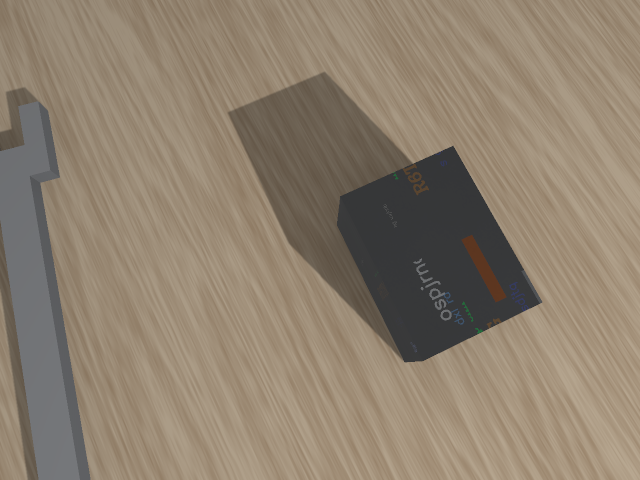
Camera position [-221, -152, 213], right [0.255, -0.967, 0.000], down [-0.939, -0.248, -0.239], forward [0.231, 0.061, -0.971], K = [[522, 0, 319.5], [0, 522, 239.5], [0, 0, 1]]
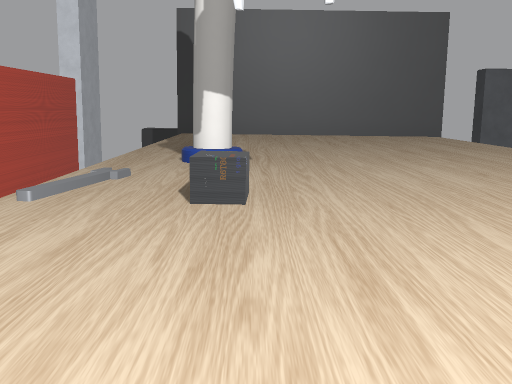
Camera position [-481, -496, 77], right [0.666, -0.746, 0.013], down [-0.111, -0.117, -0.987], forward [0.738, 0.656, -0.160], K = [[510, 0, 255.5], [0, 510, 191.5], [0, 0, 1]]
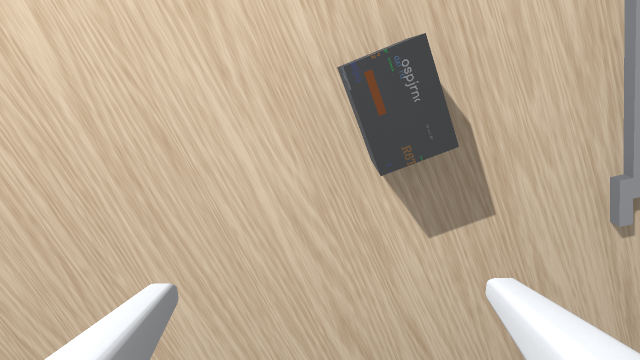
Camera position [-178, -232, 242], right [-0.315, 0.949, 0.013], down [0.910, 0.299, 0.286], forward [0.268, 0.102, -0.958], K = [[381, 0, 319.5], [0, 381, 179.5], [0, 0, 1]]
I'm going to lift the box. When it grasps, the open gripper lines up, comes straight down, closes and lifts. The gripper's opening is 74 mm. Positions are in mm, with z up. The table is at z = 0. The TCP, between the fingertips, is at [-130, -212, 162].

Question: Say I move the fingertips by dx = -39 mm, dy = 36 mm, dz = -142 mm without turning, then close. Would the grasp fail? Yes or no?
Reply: No

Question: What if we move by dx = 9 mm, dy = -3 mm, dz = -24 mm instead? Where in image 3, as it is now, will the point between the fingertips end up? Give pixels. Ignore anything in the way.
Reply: [309, 267]

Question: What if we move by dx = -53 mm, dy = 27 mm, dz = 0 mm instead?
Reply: [538, 113]

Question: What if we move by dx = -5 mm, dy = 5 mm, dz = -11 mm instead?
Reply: [354, 255]

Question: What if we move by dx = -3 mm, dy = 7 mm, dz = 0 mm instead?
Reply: [365, 288]

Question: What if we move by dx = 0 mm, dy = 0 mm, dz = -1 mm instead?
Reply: [332, 288]

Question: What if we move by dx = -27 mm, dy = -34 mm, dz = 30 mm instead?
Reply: [168, 182]

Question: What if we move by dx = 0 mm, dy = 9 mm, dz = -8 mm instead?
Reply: [361, 281]

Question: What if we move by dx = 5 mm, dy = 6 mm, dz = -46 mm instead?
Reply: [338, 233]
